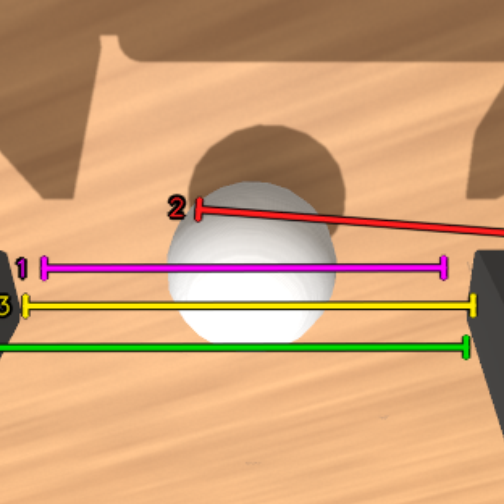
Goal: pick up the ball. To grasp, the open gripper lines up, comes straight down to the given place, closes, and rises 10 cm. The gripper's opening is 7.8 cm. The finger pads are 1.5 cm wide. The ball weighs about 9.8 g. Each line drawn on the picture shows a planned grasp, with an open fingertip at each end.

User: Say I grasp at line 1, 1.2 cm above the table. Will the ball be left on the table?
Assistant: No.
